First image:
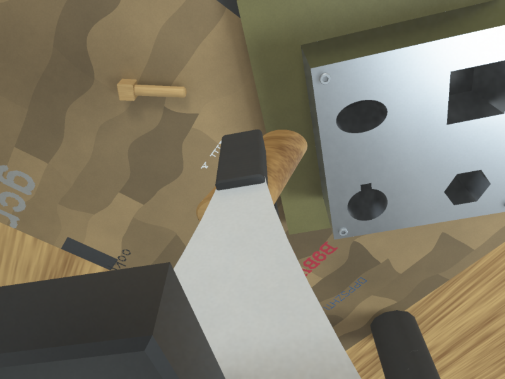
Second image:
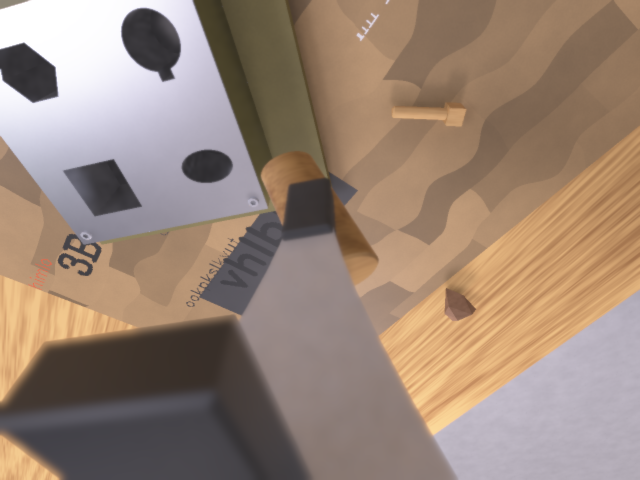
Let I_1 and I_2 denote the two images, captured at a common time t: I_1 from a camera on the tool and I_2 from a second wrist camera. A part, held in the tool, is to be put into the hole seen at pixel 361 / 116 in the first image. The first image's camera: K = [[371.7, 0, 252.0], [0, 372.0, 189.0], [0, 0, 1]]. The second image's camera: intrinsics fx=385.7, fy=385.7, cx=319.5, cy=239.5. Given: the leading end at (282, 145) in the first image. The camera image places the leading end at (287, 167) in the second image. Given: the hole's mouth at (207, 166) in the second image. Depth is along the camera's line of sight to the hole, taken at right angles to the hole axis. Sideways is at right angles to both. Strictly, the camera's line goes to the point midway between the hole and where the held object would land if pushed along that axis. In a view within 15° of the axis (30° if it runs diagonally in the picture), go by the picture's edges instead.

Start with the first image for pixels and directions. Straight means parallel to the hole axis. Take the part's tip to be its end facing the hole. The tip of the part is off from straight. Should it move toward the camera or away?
toward
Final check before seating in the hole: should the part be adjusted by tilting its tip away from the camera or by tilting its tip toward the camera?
It should be adjusted by tilting its tip 13° toward the camera.
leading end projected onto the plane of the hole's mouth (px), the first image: (280, 130)
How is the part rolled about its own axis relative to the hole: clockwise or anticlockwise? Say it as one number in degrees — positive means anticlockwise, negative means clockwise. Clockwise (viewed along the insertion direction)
-1
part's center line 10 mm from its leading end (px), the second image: (294, 181)
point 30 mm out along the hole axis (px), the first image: (379, 147)
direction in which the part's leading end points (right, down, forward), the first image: [0.34, -0.45, 0.82]
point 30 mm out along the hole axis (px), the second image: (189, 202)
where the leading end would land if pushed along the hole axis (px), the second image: (289, 152)
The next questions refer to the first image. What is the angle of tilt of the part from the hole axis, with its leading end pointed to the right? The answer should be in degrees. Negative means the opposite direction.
16
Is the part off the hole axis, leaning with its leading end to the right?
yes
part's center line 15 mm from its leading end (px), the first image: (272, 158)
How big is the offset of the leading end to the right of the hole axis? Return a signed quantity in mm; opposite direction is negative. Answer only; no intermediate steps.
-37
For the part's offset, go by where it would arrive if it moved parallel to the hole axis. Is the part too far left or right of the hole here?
left
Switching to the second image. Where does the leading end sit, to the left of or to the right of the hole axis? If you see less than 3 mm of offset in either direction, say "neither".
right
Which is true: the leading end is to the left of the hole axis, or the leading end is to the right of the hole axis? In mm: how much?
32 mm right
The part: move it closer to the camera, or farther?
Farther
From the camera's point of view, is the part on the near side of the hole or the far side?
The near side.
